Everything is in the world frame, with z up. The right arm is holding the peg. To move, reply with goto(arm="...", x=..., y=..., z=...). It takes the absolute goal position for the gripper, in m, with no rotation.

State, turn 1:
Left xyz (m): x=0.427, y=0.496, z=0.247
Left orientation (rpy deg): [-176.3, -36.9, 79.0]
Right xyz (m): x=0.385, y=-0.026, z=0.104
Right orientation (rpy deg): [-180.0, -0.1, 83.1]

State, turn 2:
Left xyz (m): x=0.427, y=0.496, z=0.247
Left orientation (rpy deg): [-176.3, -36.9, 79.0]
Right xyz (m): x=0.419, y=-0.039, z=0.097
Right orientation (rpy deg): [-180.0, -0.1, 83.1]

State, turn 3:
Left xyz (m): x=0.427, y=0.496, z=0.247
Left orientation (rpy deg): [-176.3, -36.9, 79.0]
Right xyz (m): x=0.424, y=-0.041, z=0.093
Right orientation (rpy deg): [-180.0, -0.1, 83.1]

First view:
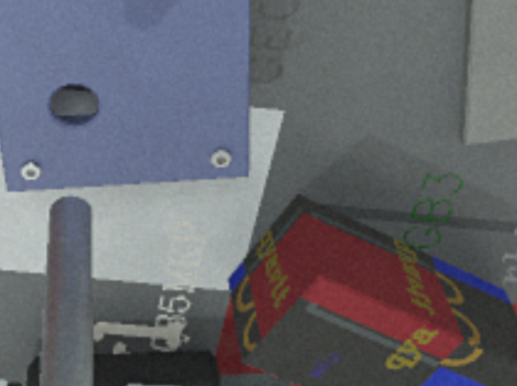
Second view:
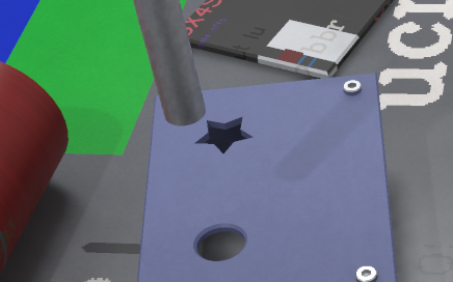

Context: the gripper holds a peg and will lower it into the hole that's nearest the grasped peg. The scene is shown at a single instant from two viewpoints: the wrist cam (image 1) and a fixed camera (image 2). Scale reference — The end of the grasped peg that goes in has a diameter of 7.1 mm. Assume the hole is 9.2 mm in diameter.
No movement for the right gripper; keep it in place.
goto(arm="right", x=0.424, y=-0.041, z=0.093)
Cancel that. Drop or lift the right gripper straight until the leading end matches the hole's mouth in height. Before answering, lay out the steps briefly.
Now at x=0.424, y=-0.041, z=0.093
Move by x=0.000, y=0.000, z=-0.032
x: 0.424 + 0.000 = 0.424
y: -0.041 + 0.000 = -0.041
z: 0.093 - 0.032 = 0.061
=> goto(arm="right", x=0.424, y=-0.041, z=0.061)
